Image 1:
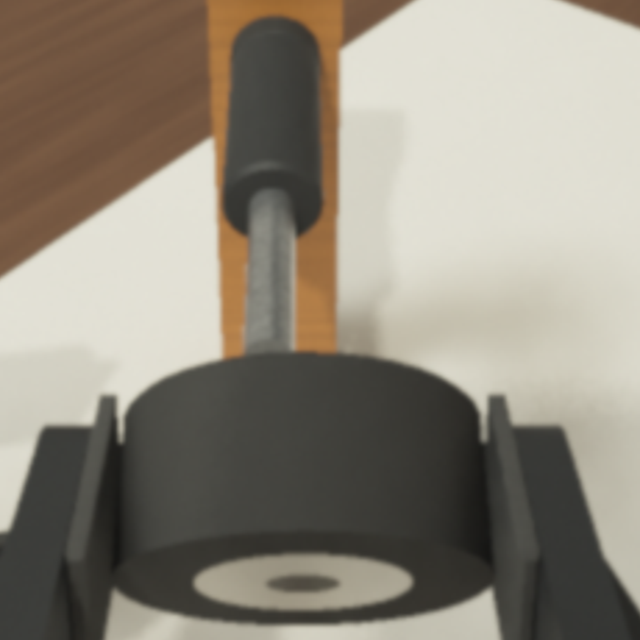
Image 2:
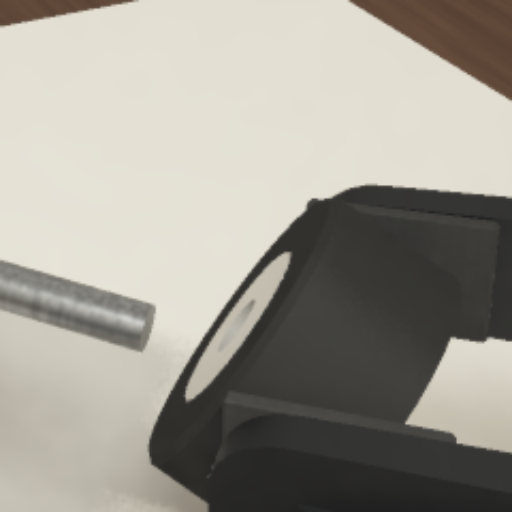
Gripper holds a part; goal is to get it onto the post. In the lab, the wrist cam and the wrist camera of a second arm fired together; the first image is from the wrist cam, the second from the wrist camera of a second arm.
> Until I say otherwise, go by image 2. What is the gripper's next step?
Swing the part's back end 18° up in the image and 16° toward the camera, pivoting on its leading end. Move the part 2.9 mm down in the image and 1.9 mm toward the camera. Then guide it straight on.
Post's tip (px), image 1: (268, 358)
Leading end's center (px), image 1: (302, 415)
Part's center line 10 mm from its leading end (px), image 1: (302, 527)
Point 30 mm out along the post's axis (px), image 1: (262, 633)
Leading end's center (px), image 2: (236, 325)
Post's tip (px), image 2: (147, 328)
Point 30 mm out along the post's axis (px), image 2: (445, 417)
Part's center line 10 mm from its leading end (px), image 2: (317, 381)
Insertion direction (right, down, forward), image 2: [-0.91, -0.25, 0.32]
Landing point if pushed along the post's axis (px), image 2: (158, 302)
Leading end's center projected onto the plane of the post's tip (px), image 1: (301, 350)
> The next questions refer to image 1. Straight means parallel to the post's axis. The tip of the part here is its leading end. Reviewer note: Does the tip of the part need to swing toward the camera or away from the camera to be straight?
The tip needs to swing 24° away from the camera.
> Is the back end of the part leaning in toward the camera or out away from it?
away
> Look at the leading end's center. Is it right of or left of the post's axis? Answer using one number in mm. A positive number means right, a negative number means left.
3.3
